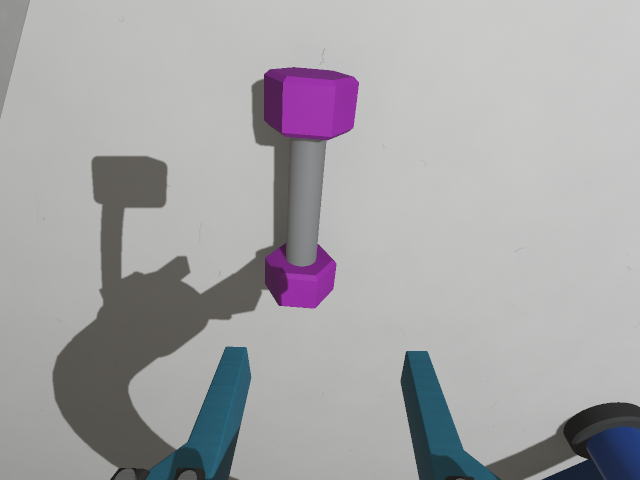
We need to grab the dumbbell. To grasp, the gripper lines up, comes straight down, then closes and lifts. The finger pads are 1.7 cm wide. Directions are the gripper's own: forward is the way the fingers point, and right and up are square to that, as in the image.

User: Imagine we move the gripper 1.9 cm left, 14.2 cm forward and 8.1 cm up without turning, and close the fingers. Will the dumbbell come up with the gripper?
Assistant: No.

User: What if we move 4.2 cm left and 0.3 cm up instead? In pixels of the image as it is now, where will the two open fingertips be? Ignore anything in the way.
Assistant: (130, 354) and (283, 358)

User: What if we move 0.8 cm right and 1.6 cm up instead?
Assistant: (267, 332) and (432, 336)

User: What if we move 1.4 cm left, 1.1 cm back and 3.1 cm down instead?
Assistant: (214, 440) and (359, 444)

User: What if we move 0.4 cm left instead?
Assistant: (239, 363) and (393, 366)

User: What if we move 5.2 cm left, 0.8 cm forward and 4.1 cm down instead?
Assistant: (145, 406) and (269, 410)

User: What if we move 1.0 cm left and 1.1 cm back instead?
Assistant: (214, 389) and (379, 393)

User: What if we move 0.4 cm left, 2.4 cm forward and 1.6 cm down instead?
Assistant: (254, 343) and (379, 345)
